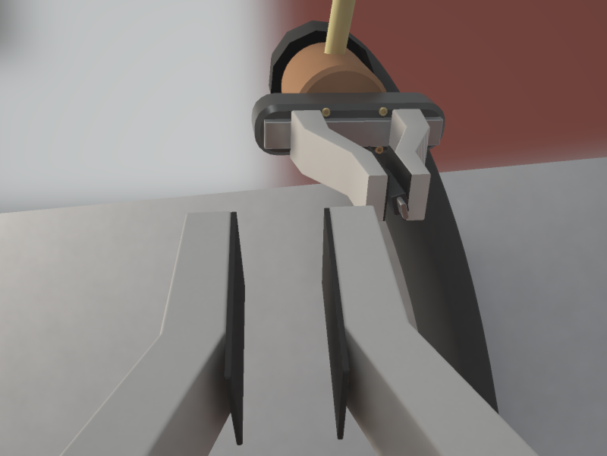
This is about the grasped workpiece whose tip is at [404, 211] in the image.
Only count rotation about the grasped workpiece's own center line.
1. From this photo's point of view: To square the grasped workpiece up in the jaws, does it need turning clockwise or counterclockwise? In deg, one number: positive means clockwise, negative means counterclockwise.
+17

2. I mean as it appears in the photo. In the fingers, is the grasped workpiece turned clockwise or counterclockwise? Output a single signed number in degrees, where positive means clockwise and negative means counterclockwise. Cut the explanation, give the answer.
-17
